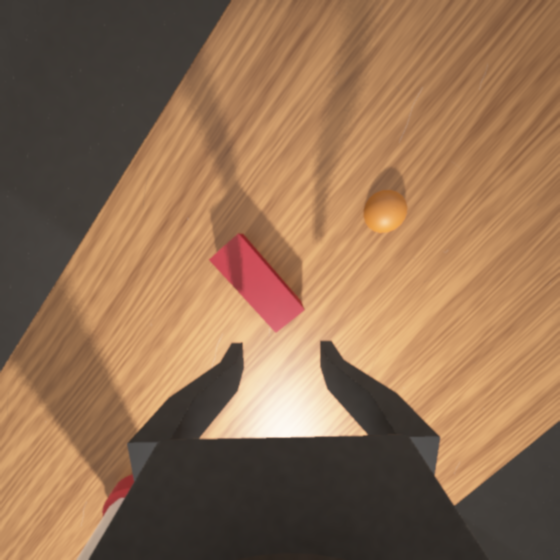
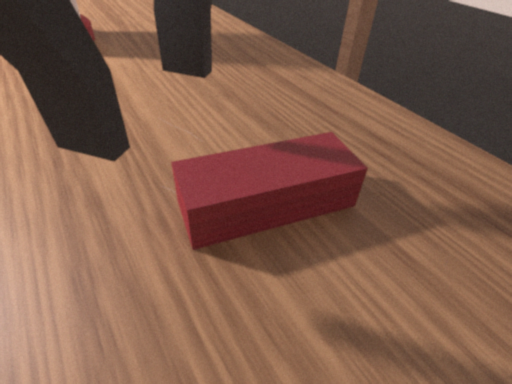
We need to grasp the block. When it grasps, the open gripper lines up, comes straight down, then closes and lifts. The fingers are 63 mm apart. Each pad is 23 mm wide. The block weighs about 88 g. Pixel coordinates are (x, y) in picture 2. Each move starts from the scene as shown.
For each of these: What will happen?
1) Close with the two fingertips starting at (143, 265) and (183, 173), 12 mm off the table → It slips out as the fingers close.
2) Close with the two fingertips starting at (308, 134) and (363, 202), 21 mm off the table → It's held firmly, and lifts cleanly.
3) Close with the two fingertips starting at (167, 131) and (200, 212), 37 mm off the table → The fingers miss it, and close on air.
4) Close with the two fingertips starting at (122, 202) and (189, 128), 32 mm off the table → The fingers miss it, and close on air.
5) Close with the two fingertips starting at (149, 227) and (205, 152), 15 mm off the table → It slips out as the fingers close.
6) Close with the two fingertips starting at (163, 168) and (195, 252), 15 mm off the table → It's held firmly, and lifts cleanly.
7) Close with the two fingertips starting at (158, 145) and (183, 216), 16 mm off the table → A finger hits the block on the way in.
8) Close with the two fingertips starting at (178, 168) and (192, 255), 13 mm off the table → It's held firmly, and lifts cleanly.
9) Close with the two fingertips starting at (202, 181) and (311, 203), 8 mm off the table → A finger hits the block on the way in.
